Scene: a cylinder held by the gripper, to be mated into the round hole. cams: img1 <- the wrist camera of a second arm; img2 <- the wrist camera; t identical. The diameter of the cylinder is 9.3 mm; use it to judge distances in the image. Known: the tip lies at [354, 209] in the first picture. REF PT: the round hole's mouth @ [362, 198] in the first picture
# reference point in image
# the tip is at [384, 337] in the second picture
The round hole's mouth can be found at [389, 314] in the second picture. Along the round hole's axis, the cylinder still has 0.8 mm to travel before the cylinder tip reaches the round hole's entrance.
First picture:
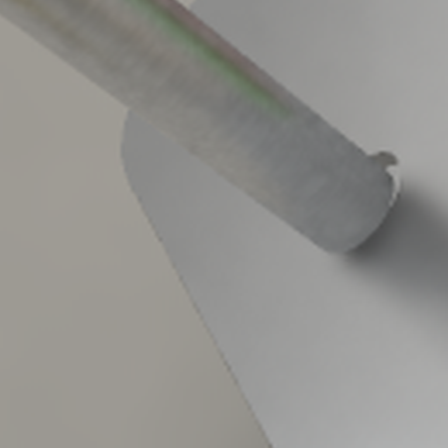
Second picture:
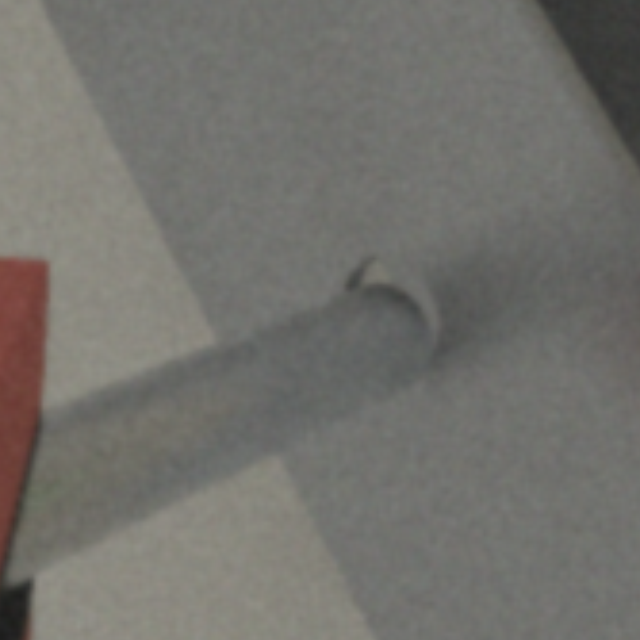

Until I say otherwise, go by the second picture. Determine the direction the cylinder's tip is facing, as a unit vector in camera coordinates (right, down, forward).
[0.65, -0.21, 0.73]
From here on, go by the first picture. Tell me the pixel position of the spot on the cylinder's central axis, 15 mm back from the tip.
[236, 119]
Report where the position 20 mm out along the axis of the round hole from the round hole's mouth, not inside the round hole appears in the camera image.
[190, 85]
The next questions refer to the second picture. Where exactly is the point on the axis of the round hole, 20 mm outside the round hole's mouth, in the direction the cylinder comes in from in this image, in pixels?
[222, 378]
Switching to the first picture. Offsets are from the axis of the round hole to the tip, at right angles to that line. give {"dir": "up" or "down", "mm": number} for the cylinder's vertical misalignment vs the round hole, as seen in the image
{"dir": "down", "mm": 1.2}
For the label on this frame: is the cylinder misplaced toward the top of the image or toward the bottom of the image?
Bottom
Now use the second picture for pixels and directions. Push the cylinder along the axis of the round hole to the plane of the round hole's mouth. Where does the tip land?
[390, 335]
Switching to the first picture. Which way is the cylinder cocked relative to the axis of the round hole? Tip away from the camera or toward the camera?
away
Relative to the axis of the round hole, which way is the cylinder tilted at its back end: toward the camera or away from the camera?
toward
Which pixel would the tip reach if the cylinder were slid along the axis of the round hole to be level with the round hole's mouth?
[360, 213]
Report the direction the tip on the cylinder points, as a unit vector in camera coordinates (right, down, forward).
[0.54, 0.51, 0.67]
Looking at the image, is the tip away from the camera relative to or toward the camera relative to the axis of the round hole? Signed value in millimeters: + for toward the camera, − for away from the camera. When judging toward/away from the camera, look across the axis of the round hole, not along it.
1.3
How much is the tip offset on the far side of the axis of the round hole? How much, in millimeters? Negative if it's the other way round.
-1.3
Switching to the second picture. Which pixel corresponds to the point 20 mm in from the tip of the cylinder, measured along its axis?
[232, 404]
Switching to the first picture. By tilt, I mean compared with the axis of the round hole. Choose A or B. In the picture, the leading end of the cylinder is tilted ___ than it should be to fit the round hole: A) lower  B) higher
A
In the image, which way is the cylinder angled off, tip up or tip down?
Tip down
